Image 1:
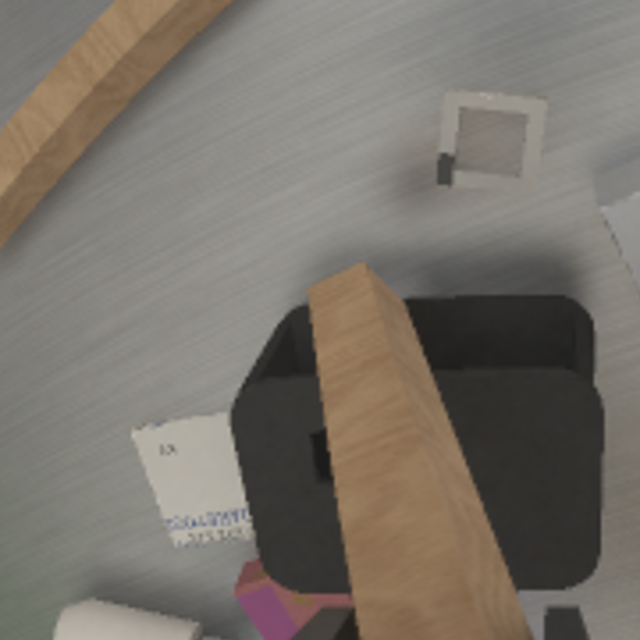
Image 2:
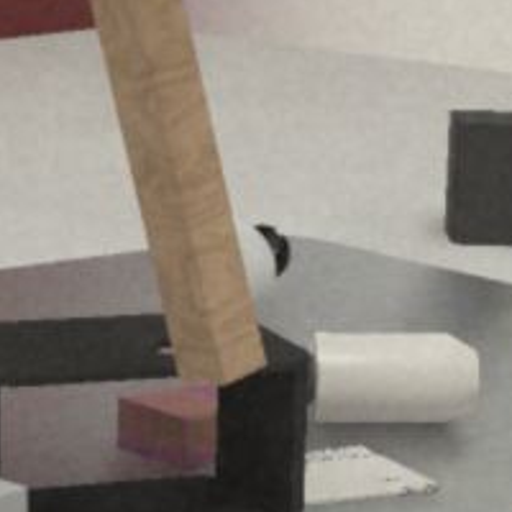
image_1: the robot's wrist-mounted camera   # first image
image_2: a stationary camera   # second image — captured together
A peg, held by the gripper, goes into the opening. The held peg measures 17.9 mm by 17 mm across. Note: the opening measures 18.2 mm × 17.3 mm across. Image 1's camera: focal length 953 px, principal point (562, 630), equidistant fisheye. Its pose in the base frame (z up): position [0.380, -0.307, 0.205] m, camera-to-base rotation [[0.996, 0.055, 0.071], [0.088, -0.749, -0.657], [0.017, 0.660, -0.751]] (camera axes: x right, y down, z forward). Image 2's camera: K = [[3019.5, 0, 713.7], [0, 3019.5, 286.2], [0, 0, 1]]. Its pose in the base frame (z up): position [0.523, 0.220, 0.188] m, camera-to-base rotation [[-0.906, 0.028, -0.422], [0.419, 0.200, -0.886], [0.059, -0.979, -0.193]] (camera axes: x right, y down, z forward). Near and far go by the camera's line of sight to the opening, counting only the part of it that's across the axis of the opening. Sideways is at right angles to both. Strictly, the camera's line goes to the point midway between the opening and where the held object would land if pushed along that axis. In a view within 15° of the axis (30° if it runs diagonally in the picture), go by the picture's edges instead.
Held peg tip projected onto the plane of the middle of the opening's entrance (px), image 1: (354, 303)
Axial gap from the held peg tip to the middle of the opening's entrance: 2 mm
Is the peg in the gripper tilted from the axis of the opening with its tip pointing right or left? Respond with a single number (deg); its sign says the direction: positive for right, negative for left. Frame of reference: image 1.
-13
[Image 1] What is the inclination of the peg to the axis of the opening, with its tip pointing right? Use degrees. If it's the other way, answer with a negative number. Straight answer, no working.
-13
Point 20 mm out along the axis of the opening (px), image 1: (332, 513)
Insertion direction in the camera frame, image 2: [-0.06, 0.98, 0.19]
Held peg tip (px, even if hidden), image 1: (352, 308)
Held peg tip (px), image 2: (223, 372)
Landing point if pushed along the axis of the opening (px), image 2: (223, 383)
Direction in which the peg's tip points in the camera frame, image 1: [-0.27, -0.63, 0.72]
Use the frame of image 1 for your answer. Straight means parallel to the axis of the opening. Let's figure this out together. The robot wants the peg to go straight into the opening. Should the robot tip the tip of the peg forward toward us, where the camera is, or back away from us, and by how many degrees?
Forward toward us, 6 degrees.
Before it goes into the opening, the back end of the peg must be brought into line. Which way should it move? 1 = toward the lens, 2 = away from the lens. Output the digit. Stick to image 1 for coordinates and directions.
2
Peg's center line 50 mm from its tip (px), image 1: (383, 435)
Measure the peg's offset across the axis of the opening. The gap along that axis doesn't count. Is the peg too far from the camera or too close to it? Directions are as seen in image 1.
Too close to the camera, by 32 mm.
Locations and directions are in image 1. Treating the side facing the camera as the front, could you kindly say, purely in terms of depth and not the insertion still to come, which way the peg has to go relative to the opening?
Toward the back
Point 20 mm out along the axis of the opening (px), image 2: (191, 257)
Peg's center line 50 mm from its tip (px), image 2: (170, 143)
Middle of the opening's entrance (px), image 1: (349, 457)
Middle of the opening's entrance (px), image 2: (189, 347)
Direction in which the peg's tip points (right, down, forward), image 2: [0.16, 0.93, 0.32]
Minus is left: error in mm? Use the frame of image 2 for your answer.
7 mm
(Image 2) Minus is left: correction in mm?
-7 mm
